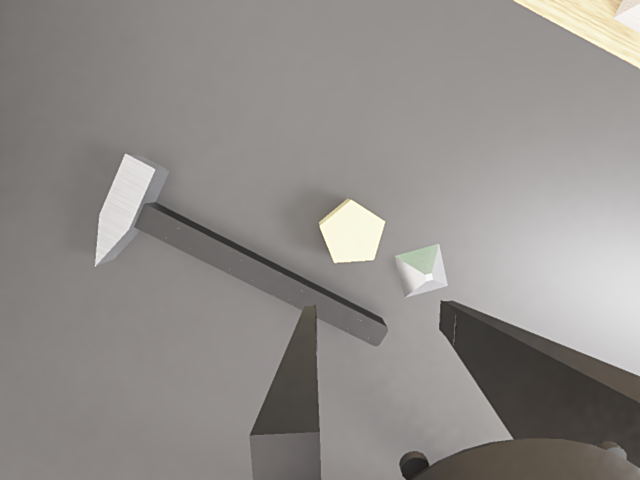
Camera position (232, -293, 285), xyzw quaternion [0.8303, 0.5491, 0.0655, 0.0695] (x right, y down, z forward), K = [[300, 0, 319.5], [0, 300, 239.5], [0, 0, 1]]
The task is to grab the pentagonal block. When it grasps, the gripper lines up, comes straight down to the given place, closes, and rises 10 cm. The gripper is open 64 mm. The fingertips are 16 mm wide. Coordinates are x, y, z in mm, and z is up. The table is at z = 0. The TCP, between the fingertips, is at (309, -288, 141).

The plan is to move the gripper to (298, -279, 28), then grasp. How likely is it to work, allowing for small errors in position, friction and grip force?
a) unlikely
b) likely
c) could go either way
a

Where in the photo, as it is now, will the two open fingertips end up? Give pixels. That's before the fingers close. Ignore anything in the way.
(318, 246) and (390, 244)

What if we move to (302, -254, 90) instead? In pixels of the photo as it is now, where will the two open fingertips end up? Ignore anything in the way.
(357, 257) and (451, 254)

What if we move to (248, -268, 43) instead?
(307, 189) and (386, 187)

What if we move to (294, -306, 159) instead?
(267, 323) and (408, 317)

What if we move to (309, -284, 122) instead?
(322, 302) and (432, 298)
